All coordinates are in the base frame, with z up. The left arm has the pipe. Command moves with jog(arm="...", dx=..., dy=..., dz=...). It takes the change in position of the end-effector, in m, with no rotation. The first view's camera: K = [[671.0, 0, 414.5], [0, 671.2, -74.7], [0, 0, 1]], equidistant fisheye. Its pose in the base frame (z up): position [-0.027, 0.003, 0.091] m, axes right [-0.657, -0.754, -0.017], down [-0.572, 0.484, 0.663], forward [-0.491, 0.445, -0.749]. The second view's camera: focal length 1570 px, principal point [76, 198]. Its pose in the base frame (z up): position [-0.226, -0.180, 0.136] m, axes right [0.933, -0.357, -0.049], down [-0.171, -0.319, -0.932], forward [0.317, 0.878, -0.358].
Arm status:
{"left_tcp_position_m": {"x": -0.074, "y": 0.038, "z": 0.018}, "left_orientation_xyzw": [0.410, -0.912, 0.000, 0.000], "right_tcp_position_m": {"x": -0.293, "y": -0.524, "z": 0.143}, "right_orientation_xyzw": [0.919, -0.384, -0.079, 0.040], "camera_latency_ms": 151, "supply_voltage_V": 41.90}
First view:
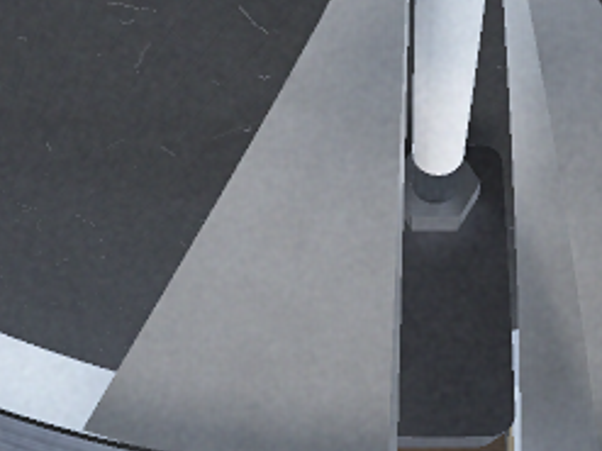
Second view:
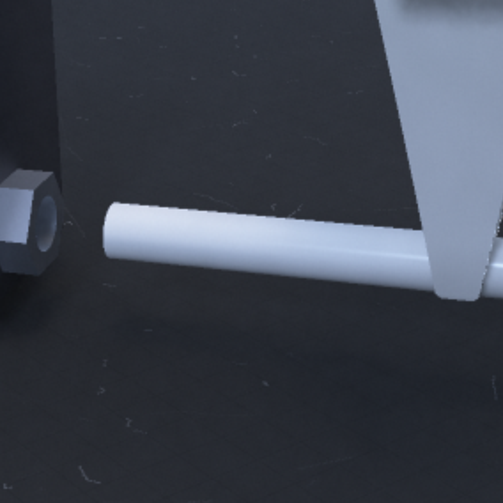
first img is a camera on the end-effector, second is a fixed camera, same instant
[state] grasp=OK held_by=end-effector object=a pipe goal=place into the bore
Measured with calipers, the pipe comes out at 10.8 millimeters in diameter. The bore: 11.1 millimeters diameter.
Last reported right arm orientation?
[0.919, -0.384, -0.079, 0.040]
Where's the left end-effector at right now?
{"x": -0.074, "y": 0.038, "z": 0.018}
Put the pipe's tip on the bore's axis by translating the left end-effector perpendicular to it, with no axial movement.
jog(arm="left", dx=0.000, dy=0.000, dz=0.000)
